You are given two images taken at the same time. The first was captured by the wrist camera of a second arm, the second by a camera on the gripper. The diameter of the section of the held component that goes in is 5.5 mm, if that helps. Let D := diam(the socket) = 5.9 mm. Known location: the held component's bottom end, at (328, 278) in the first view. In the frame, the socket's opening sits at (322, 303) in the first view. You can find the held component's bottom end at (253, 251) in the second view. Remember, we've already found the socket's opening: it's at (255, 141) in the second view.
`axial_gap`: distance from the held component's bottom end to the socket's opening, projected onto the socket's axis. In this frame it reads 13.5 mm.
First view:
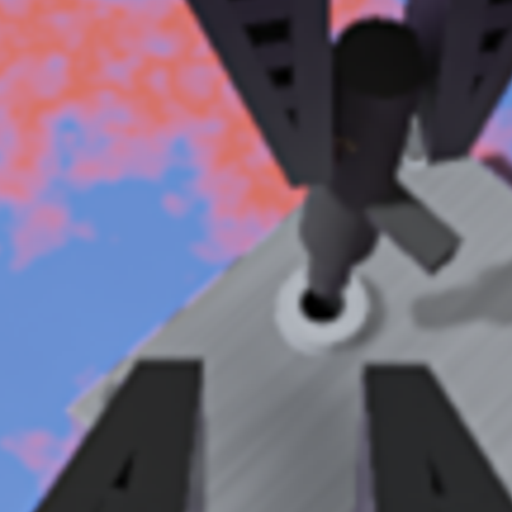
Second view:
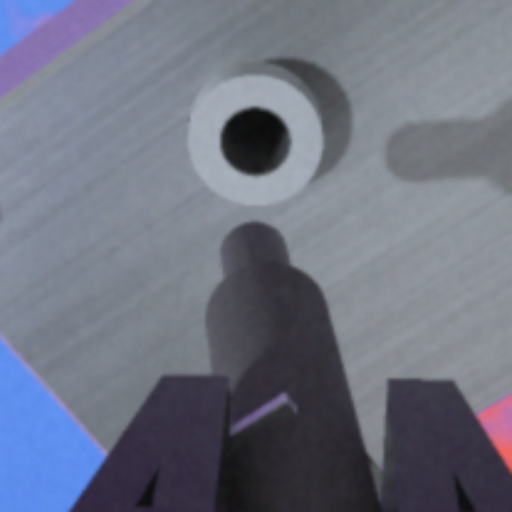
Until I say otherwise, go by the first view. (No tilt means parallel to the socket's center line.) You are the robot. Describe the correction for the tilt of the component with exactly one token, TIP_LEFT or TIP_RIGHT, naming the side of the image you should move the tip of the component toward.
TIP_RIGHT

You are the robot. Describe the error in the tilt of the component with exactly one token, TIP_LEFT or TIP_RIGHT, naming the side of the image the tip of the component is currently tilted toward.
TIP_LEFT

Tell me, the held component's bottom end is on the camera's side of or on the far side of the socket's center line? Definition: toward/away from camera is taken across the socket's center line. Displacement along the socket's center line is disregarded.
camera's side

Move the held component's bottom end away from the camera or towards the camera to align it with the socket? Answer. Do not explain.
away

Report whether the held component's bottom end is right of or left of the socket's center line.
right
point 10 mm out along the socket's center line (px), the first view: (322, 263)
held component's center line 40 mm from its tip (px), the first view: (375, 78)
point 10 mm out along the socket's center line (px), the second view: (254, 185)
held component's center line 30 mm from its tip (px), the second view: (295, 459)
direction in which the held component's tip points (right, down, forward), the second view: [-0.13, -0.61, 0.78]
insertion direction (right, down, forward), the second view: [-0.03, -0.57, 0.82]
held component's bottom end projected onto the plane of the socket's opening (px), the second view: (254, 188)
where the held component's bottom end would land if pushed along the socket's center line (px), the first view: (327, 331)
